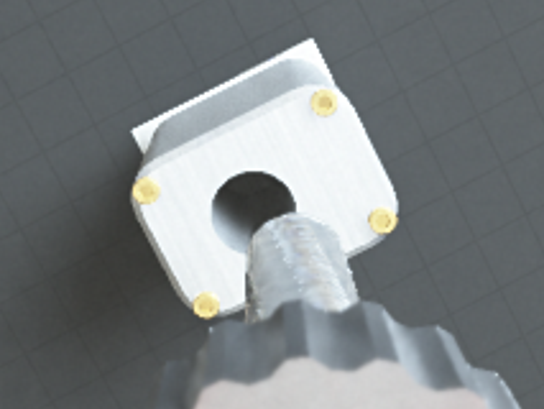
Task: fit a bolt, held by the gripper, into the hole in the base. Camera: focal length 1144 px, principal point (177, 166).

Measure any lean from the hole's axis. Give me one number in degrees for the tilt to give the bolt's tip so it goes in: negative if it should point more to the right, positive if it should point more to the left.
+1.9°
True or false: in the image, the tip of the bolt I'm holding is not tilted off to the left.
True
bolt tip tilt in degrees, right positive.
1.9
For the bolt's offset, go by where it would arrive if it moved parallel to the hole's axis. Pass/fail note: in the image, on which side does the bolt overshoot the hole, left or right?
Right
